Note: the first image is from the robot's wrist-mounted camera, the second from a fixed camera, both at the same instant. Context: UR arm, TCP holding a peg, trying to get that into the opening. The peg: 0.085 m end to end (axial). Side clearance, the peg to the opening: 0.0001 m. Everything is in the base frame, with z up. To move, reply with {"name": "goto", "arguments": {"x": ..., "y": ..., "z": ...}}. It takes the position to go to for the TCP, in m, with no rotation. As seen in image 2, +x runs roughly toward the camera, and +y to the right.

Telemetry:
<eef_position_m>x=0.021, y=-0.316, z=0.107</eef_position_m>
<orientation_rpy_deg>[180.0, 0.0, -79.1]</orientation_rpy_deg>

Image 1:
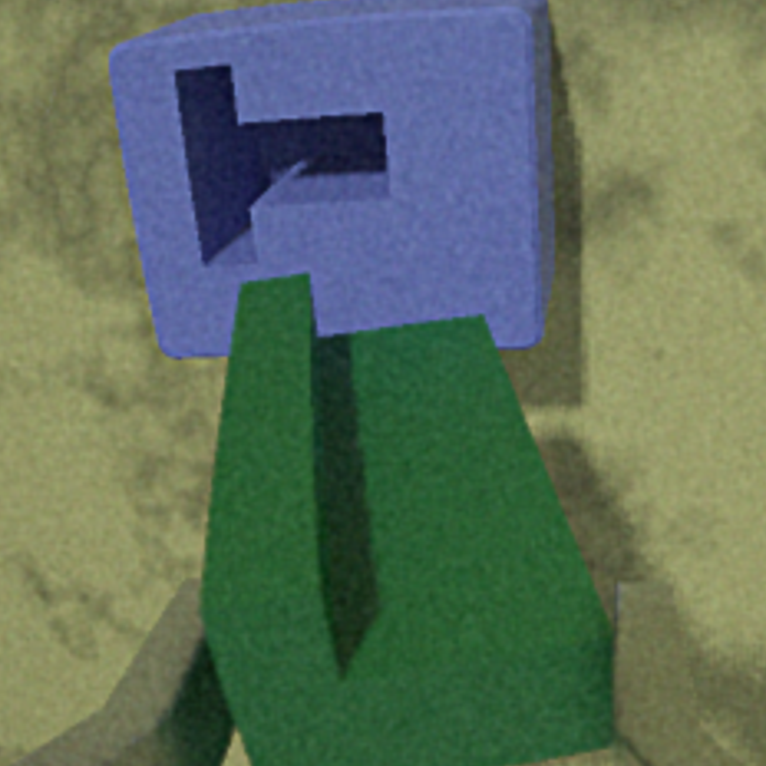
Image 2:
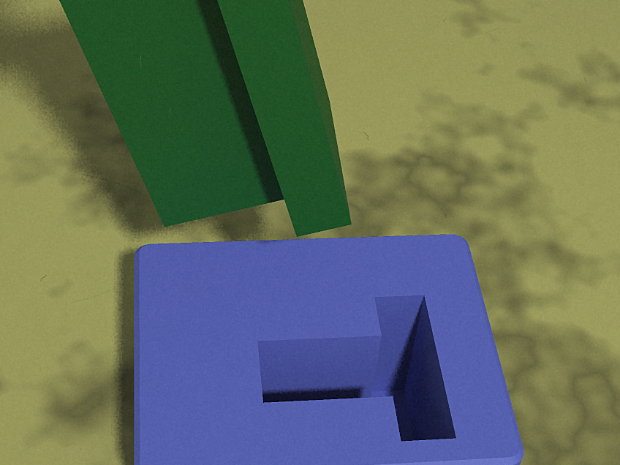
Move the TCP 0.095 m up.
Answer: {"name": "goto", "arguments": {"x": 0.021, "y": -0.316, "z": 0.202}}

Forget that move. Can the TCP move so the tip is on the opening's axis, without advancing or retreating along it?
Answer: {"name": "goto", "arguments": {"x": 0.047, "y": -0.290, "z": 0.107}}
